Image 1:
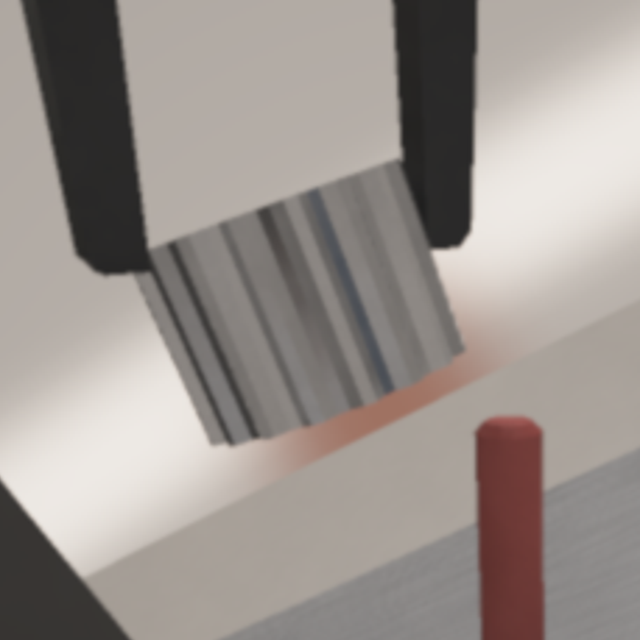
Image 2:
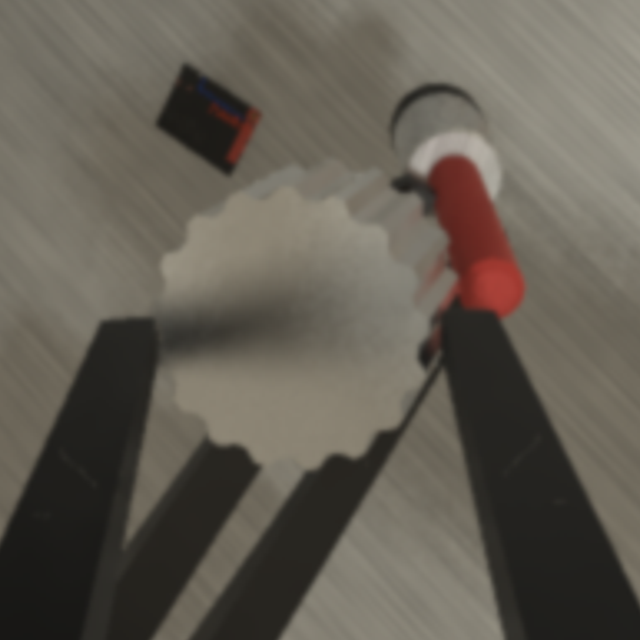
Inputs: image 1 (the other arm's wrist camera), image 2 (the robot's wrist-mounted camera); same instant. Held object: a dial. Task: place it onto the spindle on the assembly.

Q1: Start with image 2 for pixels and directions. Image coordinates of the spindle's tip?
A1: (493, 293)
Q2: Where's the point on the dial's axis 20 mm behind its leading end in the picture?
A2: (287, 328)
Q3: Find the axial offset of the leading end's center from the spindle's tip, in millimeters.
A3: 5.3 mm
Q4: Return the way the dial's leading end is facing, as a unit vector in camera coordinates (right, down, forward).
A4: [0.25, -0.18, 0.95]
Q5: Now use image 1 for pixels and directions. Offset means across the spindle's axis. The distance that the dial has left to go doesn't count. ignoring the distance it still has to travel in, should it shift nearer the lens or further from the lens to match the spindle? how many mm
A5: further from the lens, 6.1 mm
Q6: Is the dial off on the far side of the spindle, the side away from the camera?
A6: No
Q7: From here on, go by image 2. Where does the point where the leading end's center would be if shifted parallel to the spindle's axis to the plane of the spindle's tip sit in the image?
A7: (331, 269)
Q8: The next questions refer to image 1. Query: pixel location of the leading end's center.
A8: (338, 392)
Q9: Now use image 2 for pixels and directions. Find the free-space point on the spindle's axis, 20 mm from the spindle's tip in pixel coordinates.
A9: (517, 365)
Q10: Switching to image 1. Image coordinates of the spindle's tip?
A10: (508, 420)
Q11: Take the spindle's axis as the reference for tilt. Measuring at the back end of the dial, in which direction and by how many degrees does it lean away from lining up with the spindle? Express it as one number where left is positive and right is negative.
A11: +18°
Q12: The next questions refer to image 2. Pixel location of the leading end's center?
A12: (332, 286)
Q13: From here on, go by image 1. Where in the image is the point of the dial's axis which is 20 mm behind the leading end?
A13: (266, 214)
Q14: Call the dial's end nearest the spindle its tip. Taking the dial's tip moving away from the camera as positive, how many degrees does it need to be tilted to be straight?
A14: 2°
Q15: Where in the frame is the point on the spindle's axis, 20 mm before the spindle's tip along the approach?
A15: (505, 245)
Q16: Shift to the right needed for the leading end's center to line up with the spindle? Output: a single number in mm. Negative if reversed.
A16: 19.3
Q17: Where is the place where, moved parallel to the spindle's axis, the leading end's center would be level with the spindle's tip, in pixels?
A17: (341, 439)
